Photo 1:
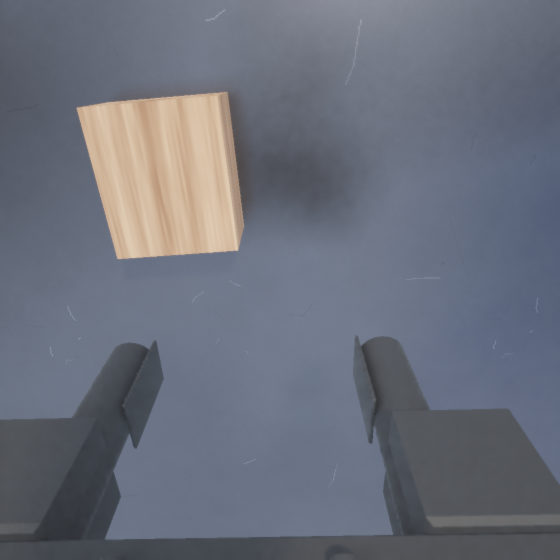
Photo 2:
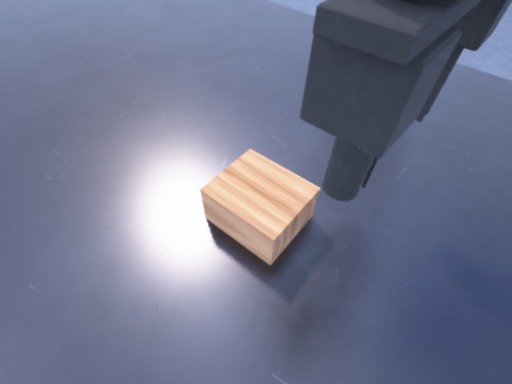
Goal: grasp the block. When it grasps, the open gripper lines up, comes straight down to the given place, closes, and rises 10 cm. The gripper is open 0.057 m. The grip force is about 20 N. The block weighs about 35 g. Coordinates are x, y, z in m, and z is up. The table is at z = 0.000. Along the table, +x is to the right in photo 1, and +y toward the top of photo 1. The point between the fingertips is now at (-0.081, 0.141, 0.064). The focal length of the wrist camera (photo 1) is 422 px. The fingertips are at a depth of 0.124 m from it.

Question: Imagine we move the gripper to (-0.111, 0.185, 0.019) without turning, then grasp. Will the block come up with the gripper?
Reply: Yes.

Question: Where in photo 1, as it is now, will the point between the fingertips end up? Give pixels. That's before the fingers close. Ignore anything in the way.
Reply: (174, 172)

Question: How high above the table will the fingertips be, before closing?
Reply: 0.019 m

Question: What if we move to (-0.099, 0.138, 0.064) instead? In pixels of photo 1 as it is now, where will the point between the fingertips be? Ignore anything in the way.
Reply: (199, 365)

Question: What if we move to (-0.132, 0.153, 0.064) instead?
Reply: (77, 320)

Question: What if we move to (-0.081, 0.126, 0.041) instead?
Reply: (261, 351)
